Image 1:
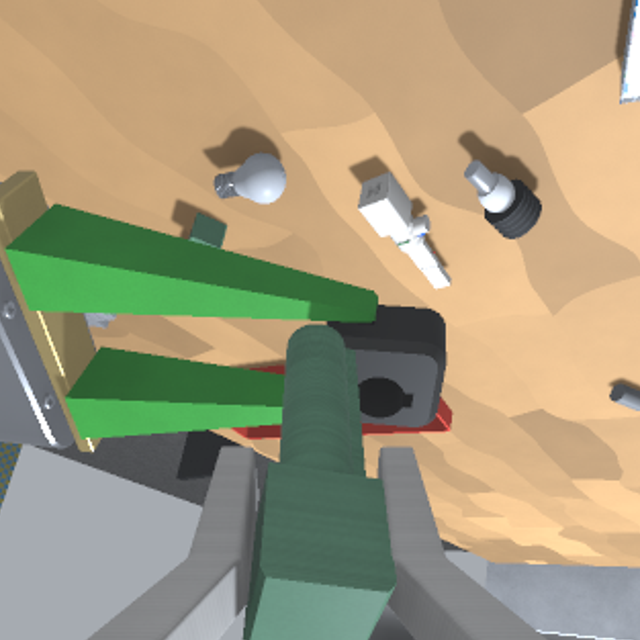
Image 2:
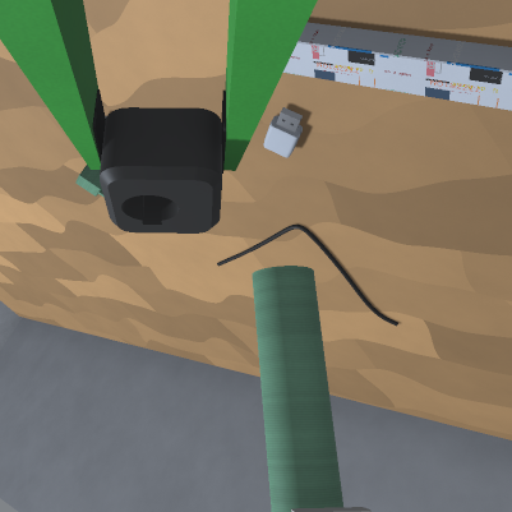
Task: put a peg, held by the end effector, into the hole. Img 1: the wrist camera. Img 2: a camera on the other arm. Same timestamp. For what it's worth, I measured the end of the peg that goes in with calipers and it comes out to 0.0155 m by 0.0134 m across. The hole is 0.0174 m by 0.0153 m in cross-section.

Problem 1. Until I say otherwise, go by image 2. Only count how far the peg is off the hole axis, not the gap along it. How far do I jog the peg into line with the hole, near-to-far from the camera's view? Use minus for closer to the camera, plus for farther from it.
+15 mm
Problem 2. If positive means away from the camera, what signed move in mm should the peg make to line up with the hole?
+15 mm
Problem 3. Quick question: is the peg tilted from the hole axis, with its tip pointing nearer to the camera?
yes
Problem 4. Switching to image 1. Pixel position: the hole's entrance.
(379, 398)
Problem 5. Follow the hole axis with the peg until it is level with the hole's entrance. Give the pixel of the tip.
(328, 297)
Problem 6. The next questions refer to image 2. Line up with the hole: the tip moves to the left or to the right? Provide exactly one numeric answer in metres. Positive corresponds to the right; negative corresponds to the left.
-0.032
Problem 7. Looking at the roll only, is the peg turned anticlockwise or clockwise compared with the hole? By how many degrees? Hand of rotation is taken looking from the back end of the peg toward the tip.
clockwise, 12°
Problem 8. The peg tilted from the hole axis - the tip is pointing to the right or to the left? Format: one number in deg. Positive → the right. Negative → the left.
-3
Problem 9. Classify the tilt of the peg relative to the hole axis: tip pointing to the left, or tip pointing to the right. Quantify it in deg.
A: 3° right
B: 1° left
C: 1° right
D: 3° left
D
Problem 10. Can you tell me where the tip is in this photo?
(282, 273)
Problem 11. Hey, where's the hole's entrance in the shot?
(150, 208)
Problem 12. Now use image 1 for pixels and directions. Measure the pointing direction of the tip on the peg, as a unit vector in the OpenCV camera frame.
[0.00, -0.69, 0.72]
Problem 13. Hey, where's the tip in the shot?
(315, 349)
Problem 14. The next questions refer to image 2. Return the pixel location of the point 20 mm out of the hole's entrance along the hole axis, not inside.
(146, 282)
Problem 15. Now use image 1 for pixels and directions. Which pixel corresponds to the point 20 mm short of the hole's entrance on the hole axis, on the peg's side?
(374, 445)
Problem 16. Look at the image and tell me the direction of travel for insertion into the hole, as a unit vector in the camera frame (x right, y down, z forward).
[0.14, -0.72, 0.68]
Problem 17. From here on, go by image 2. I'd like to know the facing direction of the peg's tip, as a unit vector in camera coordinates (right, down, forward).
[-0.02, -0.90, 0.44]
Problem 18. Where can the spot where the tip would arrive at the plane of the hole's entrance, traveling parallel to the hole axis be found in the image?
(276, 181)
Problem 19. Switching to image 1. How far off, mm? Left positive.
18 mm
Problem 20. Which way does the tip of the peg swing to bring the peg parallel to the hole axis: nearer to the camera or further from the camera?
nearer
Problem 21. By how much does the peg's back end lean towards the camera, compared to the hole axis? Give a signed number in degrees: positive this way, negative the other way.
4
